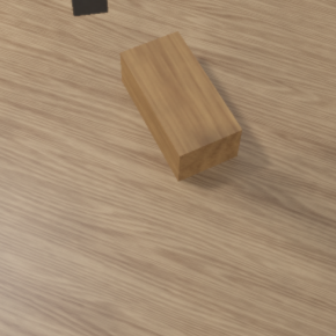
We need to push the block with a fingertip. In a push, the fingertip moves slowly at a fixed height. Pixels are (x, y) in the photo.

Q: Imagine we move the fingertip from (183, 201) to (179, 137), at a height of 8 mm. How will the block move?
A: It slides along with almost no turn.

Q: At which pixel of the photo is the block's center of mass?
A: (178, 103)
